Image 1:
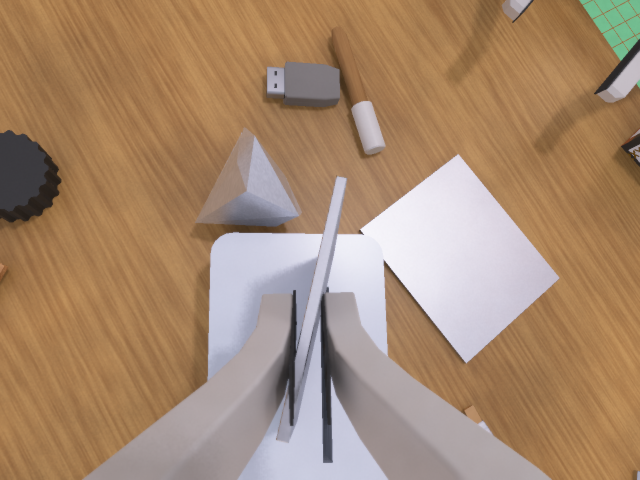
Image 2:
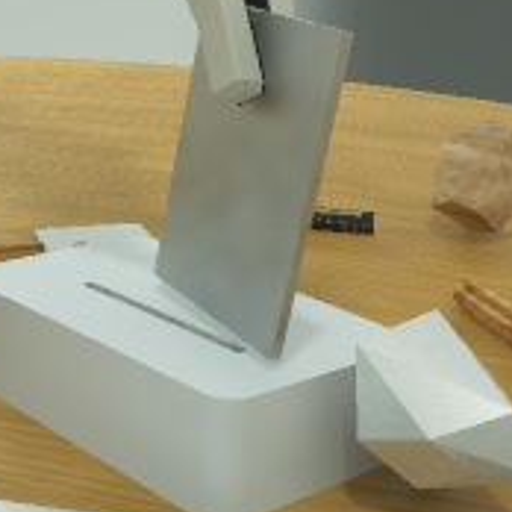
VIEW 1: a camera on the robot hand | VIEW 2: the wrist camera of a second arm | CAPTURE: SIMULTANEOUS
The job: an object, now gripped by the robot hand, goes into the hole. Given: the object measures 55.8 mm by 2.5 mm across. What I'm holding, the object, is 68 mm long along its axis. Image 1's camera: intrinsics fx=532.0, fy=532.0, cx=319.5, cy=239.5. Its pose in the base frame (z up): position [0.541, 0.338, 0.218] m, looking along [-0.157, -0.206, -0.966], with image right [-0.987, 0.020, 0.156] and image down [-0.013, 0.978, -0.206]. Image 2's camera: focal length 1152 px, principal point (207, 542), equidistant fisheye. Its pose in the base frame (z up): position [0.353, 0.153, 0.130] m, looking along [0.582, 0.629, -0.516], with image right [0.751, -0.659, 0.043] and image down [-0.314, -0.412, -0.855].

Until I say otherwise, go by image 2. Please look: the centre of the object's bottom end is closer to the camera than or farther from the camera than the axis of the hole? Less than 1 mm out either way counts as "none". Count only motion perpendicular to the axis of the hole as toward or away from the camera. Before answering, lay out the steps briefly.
Leading end at (211, 313), hole at (159, 314)
Gap along the axis ≈ 3.0 mm
Pushed straight in, it lands at (210, 326)
Its miss has a component of 9.9 px closer to the camera
Scale that way ≈ 1.52 px/mm
Offset = 9.9 / 1.52 = 6.5 mm
=> Closer
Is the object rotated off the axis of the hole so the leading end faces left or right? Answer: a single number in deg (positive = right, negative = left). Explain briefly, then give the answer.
Leading end at (211, 313)
50 mm back along its center line: (256, 93)
If it were straight, that would be at (222, 90)
The difference has a component of 35.0 px right
At about 4.81 px/mm, that's 35.0 / 4.81 = 7.3 mm
Its back end leans asin(7.3 / 50) = 8° that way, so its leading end points left
=> -8
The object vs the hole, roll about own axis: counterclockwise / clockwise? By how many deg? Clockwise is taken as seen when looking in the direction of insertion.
Clockwise, 14°
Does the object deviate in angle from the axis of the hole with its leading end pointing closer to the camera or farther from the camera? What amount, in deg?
Closer, 3°
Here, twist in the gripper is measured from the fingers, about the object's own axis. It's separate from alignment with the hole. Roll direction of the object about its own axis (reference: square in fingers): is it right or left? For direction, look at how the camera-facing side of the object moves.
Left
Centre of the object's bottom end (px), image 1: (312, 332)
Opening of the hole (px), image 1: (326, 371)
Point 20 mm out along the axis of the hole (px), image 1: (337, 373)
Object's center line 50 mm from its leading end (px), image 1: (313, 311)
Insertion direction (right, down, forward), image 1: [-0.16, 0.21, 0.97]
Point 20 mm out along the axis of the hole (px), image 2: (161, 230)
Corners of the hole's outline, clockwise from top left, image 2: (81, 284), (91, 281), (249, 350), (238, 353)
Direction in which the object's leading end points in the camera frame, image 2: [-0.19, 0.86, 0.47]
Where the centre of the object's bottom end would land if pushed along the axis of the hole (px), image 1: (311, 333)
